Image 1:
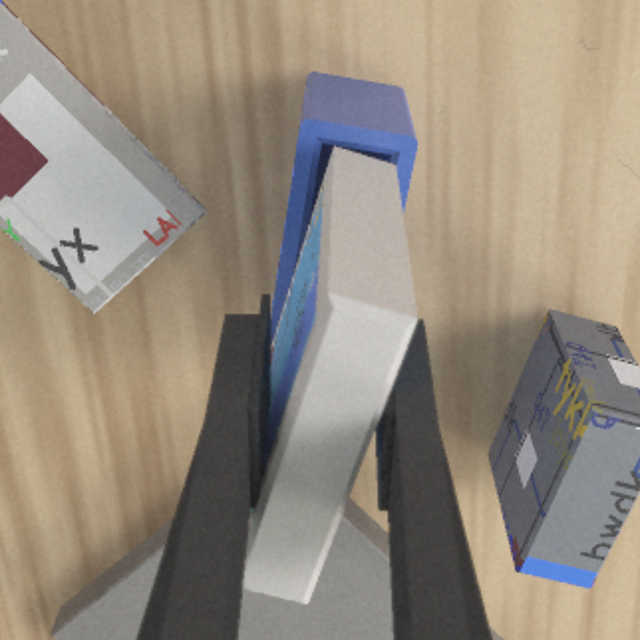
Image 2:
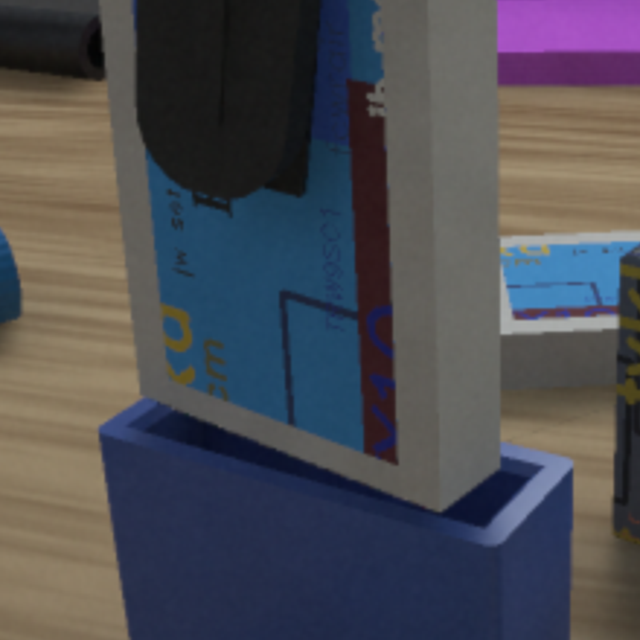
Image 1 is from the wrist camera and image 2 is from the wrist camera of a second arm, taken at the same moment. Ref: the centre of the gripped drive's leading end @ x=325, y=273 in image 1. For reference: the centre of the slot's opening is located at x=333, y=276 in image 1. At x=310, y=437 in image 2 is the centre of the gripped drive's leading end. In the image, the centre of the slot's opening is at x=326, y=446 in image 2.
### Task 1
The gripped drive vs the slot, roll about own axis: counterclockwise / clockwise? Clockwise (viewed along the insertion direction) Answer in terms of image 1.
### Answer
Clockwise

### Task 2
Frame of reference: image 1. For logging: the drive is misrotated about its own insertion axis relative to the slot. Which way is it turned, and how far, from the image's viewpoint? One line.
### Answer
clockwise 7.5 degrees

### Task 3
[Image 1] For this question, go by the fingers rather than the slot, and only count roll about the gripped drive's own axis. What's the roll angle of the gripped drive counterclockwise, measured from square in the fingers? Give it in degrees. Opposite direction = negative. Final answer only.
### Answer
-15.5

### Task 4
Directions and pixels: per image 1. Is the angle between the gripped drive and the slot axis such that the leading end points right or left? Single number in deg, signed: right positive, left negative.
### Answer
0.4

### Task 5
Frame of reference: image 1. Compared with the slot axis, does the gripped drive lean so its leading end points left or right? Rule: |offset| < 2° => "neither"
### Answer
neither

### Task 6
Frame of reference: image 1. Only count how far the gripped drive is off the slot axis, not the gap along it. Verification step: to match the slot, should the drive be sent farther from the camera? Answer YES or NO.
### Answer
YES

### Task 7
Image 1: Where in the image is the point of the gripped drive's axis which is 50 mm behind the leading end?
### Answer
x=319, y=408

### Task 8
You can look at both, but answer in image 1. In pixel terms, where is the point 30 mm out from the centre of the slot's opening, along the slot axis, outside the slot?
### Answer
x=333, y=347

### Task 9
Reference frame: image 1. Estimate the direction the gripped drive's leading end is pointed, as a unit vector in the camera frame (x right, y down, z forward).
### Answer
[0.01, -0.49, 0.87]

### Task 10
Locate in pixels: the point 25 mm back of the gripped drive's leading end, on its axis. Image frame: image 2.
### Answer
x=298, y=244

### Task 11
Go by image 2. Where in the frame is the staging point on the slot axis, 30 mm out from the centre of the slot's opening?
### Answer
x=312, y=213

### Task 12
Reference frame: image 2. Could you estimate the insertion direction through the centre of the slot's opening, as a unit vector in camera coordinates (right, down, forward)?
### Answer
[0.04, 0.93, 0.37]

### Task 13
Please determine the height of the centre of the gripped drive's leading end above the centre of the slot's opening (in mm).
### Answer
1.8 mm

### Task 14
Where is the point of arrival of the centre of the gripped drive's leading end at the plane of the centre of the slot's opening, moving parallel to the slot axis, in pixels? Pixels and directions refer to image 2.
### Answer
x=311, y=450

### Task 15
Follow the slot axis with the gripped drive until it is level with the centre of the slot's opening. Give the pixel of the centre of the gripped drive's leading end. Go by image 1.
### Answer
x=326, y=269

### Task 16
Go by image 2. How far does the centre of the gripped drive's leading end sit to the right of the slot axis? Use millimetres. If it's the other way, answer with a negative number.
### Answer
-1.9

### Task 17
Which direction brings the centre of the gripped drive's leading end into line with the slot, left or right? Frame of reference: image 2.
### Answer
Right
